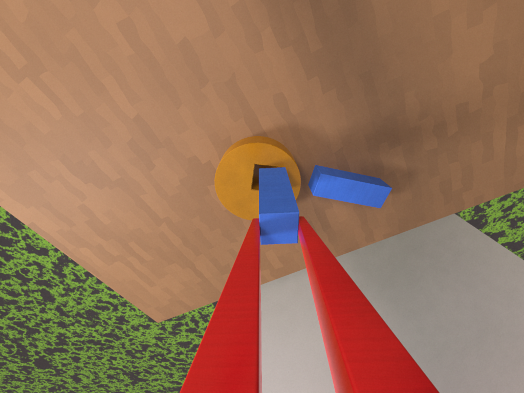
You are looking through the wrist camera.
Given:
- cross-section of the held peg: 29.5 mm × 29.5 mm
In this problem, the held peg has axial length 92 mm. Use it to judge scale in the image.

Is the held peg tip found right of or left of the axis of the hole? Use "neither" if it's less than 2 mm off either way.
right
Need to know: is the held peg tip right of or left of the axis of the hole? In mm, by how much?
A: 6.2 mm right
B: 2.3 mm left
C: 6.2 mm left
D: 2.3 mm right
A
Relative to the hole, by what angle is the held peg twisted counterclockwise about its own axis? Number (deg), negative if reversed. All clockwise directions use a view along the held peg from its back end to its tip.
11
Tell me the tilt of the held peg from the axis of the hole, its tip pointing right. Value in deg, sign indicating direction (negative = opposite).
0
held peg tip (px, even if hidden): (272, 179)
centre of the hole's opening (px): (266, 179)
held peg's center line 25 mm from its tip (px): (273, 189)
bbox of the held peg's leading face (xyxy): [259, 167, 284, 191]
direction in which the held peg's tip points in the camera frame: [-0.01, -0.48, 0.88]
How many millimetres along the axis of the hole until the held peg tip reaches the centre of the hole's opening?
Can't tell exactly from this far: probably 0 to 19 mm. A closer look would settle it.
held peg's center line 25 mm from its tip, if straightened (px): (273, 189)
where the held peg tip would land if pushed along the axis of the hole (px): (272, 178)
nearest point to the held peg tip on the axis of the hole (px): (267, 180)
